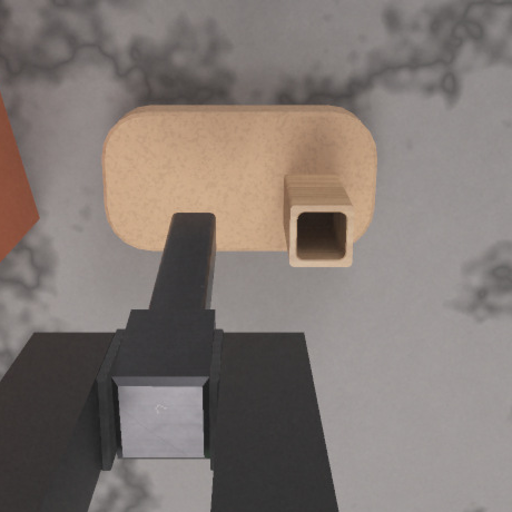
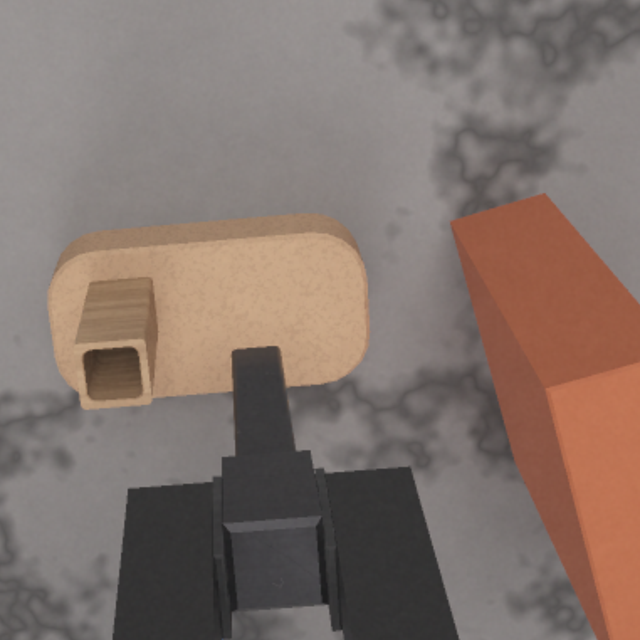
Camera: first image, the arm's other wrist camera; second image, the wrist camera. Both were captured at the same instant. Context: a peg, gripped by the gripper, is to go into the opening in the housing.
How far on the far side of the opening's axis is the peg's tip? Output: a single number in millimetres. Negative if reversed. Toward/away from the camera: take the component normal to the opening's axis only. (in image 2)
-2.8

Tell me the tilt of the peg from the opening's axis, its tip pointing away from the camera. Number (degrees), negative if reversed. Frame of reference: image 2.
4

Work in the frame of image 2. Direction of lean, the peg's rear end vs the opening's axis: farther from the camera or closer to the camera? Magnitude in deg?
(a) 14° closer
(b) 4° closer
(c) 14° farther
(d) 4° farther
b
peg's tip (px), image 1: [194, 233]
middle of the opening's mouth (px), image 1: [321, 236]
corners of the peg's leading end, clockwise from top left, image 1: [171, 212], [215, 212], [216, 254], [173, 254]
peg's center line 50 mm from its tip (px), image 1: [177, 330]
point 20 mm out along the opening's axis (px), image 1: [329, 262]
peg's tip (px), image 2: [257, 370]
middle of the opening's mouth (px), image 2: [112, 374]
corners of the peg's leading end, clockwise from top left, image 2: [230, 349], [280, 345], [284, 391], [235, 396]
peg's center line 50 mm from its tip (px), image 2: [267, 476]
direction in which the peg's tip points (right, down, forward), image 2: [0.02, -0.26, 0.96]
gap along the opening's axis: 1.6 mm
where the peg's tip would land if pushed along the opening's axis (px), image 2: [257, 367]
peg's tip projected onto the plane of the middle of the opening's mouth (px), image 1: [194, 231]
